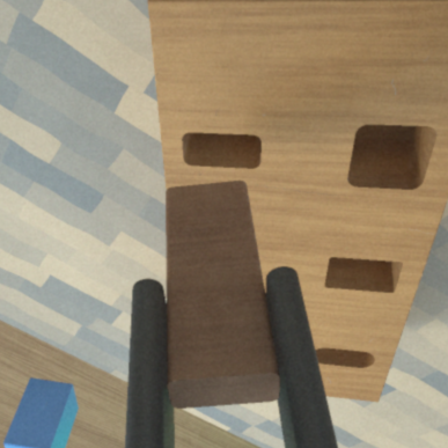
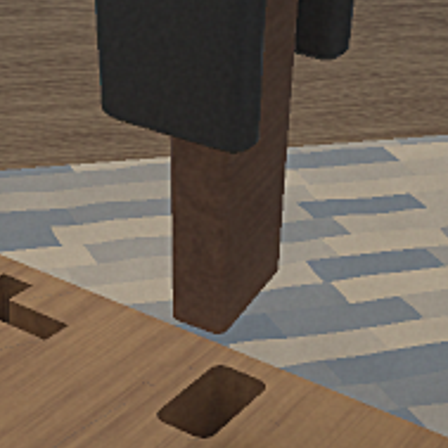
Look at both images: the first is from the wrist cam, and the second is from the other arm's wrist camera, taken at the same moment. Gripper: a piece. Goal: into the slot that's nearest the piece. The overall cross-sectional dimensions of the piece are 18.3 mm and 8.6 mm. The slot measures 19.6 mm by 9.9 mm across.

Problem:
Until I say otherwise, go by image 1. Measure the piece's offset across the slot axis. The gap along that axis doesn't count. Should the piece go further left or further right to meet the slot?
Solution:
right
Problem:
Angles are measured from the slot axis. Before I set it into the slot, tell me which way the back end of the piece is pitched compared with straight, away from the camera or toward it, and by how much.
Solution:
Toward the camera by 2°
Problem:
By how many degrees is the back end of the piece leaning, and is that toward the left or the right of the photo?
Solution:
11°, toward the right.
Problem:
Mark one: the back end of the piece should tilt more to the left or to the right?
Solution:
left
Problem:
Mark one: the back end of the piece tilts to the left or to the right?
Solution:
right
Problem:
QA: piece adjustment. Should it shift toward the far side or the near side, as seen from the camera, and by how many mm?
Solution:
Near side, 0.9 mm
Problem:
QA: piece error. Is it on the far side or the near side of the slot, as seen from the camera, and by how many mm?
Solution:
Far side, 0.9 mm
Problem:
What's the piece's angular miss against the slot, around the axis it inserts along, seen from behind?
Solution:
2 degrees counterclockwise
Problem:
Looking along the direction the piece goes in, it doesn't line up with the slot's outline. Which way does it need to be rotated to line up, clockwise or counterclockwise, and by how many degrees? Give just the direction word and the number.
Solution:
clockwise 2
